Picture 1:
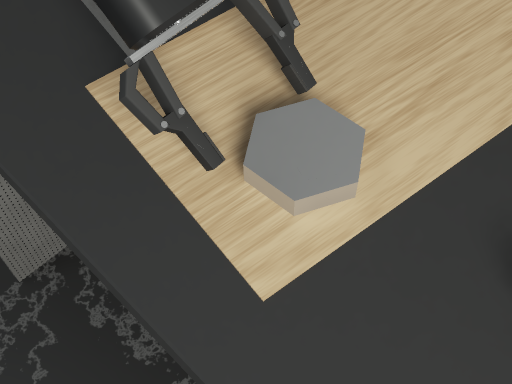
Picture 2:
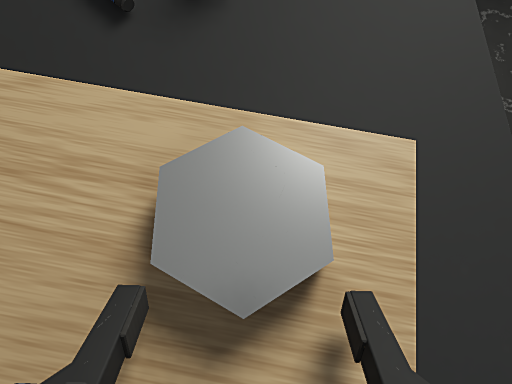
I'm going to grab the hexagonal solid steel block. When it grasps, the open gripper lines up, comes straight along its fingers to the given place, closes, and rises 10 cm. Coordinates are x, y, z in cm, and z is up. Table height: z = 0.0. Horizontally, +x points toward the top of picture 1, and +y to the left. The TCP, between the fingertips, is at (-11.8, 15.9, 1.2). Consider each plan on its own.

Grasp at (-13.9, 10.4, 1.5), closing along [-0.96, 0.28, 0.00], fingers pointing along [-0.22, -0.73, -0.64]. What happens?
A finger hits the hexagonal solid steel block on the way in.

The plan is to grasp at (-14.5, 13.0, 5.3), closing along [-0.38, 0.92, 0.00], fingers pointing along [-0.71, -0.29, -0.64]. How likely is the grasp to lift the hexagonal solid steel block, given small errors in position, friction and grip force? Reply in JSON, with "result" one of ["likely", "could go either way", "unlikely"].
{"result": "unlikely"}

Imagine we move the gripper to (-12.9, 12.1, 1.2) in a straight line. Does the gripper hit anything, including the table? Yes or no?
Yes

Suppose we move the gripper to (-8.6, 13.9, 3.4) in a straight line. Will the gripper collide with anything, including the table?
No.

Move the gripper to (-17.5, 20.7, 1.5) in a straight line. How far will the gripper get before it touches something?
About 1.8 cm

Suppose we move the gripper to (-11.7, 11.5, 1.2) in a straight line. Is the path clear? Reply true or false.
false
